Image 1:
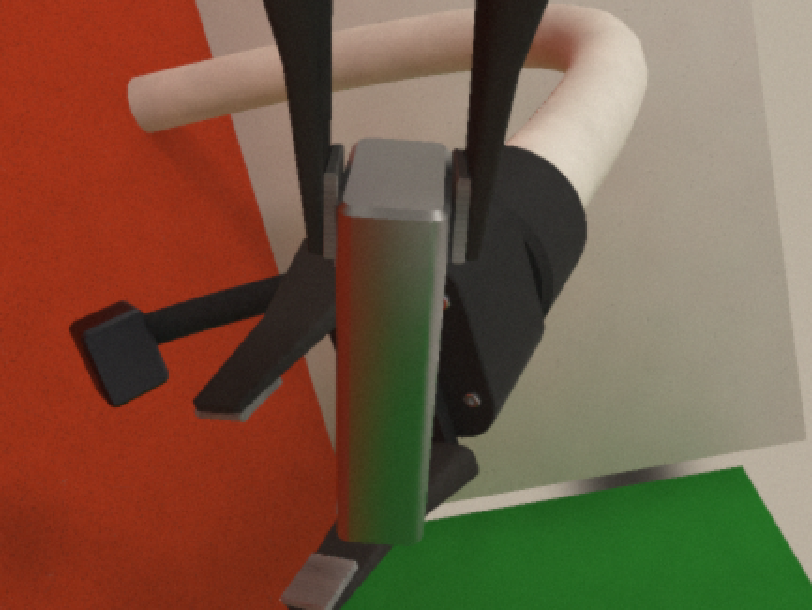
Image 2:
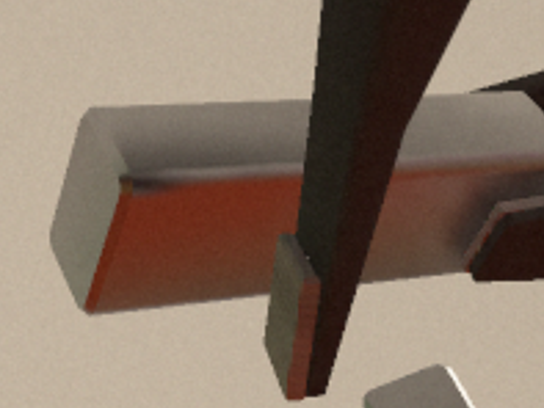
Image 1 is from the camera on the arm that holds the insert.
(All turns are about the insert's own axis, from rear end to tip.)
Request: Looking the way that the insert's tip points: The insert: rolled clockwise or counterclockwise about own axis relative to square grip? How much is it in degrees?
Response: Clockwise, 3.0 degrees
